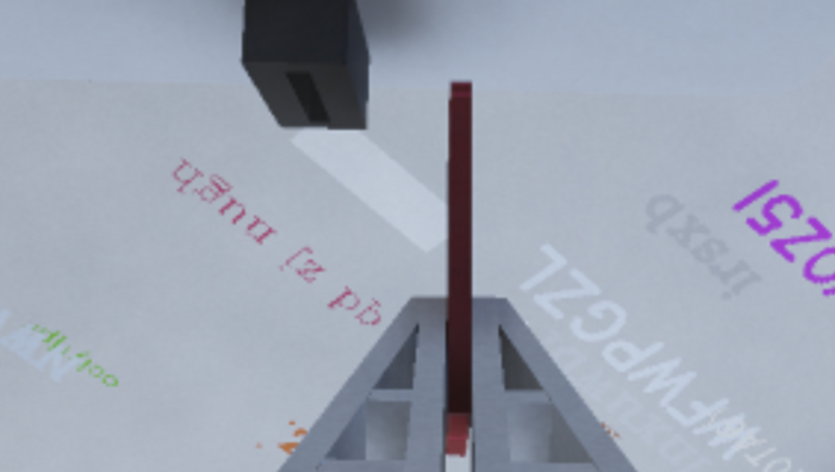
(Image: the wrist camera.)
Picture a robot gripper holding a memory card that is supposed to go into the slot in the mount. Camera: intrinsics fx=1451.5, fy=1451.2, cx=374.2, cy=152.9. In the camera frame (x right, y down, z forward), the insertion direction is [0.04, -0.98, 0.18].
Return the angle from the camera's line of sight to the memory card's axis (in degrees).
69
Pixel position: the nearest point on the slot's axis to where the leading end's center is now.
[308, 134]
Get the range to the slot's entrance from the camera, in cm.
15.8 cm
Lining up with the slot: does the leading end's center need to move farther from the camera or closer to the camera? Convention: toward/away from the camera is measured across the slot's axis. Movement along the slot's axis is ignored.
Farther
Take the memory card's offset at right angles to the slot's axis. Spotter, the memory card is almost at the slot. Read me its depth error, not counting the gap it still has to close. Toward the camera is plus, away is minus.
+8 mm
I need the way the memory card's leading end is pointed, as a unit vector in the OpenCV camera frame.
[0.02, -0.94, 0.35]
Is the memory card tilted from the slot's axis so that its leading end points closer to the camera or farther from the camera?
Farther
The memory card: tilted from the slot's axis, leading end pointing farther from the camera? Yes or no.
Yes
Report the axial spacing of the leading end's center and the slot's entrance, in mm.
4
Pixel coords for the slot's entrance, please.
[309, 99]
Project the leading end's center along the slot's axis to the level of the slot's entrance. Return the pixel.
[459, 88]
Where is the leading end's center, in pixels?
[458, 125]
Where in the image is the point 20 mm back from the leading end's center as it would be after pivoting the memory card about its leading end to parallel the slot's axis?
[453, 320]
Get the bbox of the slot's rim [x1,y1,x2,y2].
[284, 72, 331, 122]
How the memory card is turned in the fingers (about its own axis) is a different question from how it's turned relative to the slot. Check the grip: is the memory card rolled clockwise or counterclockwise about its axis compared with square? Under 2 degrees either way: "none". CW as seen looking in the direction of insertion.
none
